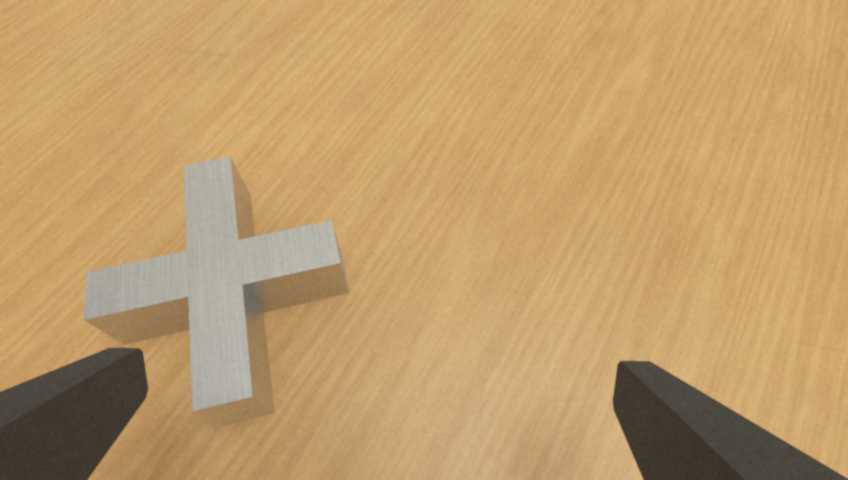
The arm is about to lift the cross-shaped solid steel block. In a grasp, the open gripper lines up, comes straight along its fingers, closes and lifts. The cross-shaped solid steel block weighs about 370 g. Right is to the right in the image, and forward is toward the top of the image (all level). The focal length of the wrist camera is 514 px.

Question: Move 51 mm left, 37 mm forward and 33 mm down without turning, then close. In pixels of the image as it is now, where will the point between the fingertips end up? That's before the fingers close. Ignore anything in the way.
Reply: (223, 280)

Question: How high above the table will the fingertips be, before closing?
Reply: 17 mm

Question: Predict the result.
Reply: It's held firmly, and lifts cleanly.
